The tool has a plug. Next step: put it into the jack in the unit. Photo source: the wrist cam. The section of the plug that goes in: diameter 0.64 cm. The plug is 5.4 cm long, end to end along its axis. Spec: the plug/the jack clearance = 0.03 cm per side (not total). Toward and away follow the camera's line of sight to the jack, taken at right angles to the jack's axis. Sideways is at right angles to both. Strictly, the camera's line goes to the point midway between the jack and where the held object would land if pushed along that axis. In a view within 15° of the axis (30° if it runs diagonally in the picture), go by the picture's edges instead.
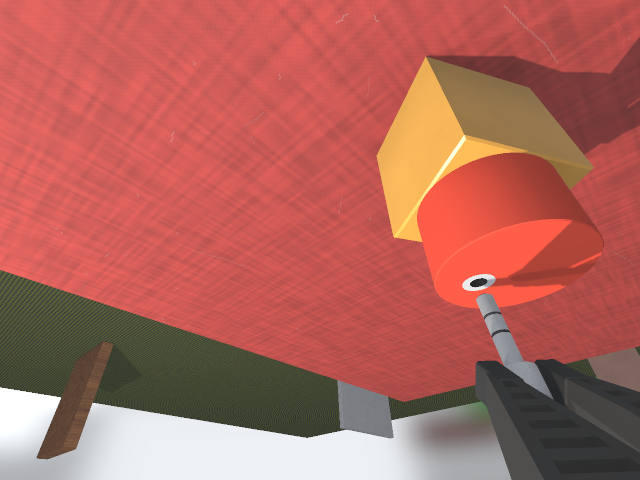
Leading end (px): (483, 296)
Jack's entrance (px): (478, 282)
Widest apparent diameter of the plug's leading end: 12 px
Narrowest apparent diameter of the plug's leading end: 6 px
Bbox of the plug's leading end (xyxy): [477, 293, 489, 300]
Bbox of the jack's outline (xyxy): [469, 278, 487, 287]
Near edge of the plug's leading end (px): (482, 293)
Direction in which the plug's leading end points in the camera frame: [-0.03, -0.69, 0.72]
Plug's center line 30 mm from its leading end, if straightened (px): (512, 374)
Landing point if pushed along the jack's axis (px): (478, 283)

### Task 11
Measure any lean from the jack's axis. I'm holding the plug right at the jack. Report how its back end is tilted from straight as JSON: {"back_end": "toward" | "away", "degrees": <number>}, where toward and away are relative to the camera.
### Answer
{"back_end": "toward", "degrees": 6.3}

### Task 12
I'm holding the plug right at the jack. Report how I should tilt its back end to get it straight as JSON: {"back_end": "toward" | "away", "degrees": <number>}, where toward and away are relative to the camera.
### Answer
{"back_end": "away", "degrees": 6.3}
